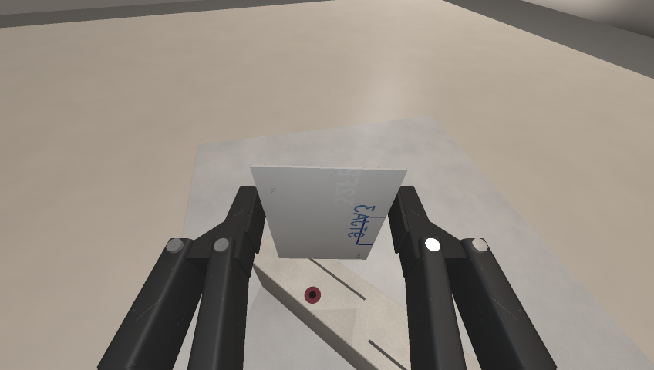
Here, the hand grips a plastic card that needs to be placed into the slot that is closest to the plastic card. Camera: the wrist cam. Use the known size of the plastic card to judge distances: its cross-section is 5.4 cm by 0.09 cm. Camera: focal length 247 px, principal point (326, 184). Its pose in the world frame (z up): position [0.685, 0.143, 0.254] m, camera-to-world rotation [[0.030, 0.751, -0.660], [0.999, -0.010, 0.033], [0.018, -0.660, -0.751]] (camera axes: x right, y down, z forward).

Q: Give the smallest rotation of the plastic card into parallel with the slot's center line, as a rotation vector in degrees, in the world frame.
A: [1, -4, 0]
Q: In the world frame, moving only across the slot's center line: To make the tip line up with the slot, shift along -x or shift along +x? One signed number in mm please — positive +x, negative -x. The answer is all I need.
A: 3.3
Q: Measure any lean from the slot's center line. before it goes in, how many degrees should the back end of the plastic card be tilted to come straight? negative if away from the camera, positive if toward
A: -4°
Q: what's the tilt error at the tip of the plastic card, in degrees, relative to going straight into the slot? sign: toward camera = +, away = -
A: -4°
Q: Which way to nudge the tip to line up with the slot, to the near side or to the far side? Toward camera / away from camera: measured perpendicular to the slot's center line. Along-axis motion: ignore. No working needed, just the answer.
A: Near side
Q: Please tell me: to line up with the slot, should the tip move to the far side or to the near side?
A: Near side
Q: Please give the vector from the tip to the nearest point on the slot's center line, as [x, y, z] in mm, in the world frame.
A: [3.3, 4.2, 0.0]
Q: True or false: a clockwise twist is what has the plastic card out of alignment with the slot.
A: False
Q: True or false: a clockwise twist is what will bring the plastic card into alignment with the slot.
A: True
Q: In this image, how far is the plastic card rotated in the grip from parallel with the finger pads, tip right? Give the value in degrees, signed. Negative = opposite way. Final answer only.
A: -2
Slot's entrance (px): (329, 272)
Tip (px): (322, 258)
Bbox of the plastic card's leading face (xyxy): [281, 256, 364, 259]
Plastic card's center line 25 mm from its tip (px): (324, 241)
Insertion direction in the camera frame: [-0.02, 0.66, 0.75]
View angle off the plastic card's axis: 20°
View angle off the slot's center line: 22°
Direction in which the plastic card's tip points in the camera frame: [-0.04, 0.60, 0.80]
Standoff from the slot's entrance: 14.8 mm
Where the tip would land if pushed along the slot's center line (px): (322, 268)
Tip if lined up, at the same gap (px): (330, 263)
